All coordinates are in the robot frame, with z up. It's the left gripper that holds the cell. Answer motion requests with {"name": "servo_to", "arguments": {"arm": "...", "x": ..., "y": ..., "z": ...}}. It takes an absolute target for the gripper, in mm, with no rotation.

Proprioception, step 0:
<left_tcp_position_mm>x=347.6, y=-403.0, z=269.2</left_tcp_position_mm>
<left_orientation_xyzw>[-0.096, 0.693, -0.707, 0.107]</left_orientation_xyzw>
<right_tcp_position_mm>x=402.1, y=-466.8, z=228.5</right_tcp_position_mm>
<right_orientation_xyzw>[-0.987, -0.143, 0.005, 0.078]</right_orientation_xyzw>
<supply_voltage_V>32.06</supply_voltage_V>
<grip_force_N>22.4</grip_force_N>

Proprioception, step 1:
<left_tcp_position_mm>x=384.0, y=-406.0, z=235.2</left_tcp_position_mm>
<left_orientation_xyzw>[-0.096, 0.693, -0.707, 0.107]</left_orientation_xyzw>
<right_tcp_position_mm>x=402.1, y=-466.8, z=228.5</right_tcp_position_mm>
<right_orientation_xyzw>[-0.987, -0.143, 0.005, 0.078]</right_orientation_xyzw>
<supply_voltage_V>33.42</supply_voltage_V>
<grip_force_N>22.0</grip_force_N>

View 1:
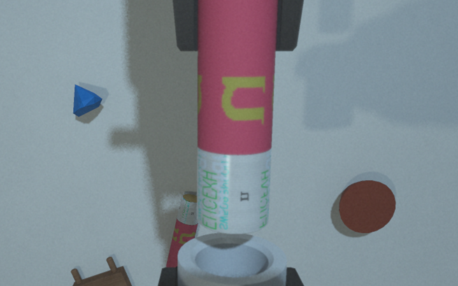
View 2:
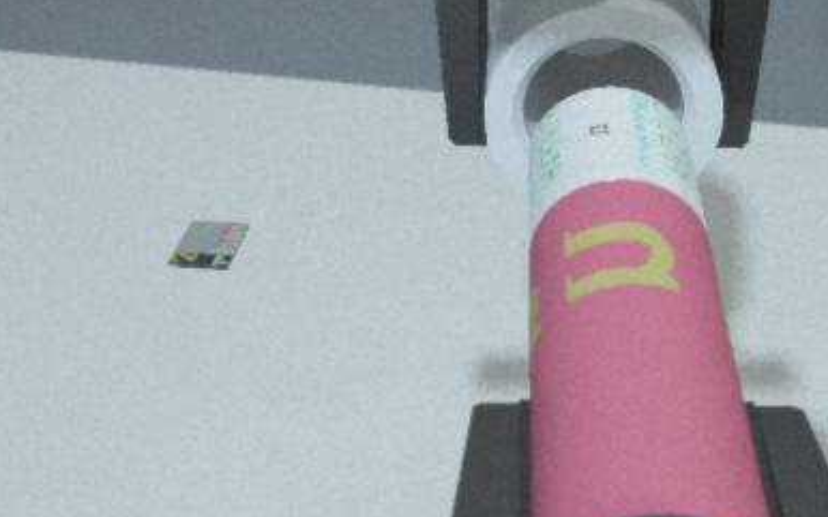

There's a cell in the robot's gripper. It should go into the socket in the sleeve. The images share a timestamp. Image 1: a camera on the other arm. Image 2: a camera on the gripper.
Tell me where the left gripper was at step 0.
x=347.6, y=-403.0, z=269.2
